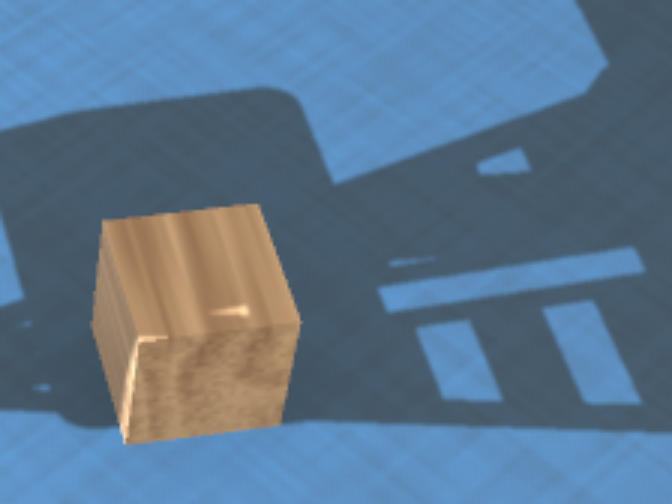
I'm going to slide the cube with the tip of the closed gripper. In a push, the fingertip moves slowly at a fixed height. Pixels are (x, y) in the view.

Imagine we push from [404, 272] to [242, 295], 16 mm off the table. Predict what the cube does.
It slides along with almost no turn.
